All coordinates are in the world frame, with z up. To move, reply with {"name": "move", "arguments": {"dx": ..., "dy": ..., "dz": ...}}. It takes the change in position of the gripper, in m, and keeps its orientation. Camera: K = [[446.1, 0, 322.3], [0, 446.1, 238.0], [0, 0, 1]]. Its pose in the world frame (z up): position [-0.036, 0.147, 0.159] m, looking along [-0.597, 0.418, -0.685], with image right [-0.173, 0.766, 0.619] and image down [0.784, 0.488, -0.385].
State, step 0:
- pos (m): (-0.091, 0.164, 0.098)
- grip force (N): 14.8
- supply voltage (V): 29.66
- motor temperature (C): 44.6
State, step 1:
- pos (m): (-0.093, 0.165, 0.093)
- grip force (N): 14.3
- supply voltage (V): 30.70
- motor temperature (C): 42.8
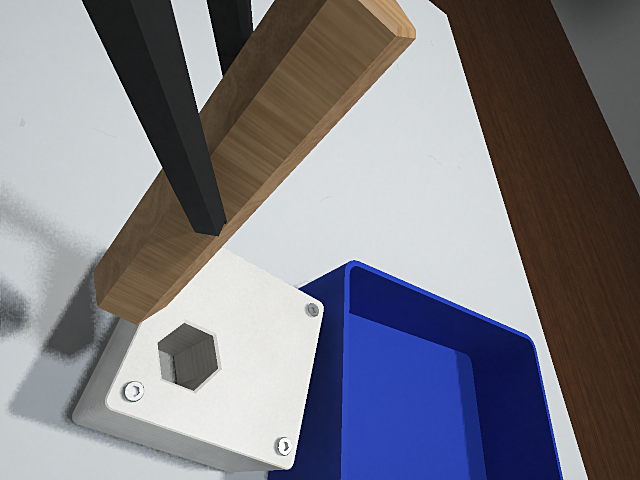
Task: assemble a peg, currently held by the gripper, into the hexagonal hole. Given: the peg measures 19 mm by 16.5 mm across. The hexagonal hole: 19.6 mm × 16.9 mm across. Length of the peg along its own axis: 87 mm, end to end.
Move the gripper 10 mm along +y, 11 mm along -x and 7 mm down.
{"name": "move", "arguments": {"dx": -0.011, "dy": 0.010, "dz": -0.007}}
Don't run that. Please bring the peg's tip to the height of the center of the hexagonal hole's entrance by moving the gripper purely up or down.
{"name": "move", "arguments": {"dx": 0.000, "dy": 0.000, "dz": -0.015}}
